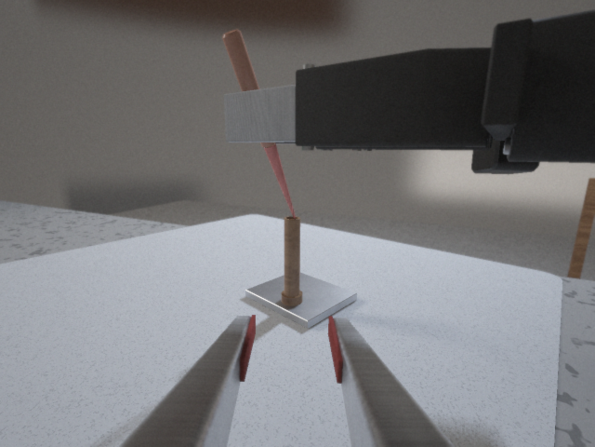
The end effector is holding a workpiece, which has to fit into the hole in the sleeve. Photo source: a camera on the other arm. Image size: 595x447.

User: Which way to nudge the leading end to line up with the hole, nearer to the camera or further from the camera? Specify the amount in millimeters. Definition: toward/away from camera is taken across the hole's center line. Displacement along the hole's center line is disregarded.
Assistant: Hard to tell from this view: probably between 5 mm nearer and 8 mm further. I'd look again from closer, or from another side.
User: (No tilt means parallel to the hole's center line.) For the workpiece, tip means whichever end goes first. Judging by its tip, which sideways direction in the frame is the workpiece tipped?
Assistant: Right
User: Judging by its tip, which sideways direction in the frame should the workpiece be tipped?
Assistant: Left
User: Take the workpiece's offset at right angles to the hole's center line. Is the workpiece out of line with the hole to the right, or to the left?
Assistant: right
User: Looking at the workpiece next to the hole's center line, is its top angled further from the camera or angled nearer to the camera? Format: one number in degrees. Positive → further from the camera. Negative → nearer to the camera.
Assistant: -26
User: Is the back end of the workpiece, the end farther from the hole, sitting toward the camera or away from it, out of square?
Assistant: Toward the camera
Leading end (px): [294, 218]
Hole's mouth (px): [292, 217]
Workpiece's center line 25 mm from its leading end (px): [283, 186]
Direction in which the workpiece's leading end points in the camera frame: [0.26, 0.75, 0.61]
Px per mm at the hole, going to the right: 1.5
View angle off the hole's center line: 78°
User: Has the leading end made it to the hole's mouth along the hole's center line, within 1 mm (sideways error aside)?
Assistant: Yes
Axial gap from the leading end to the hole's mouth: 0 mm
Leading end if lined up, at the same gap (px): [292, 217]
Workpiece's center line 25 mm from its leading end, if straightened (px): [295, 179]
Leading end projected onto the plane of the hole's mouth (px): [294, 218]
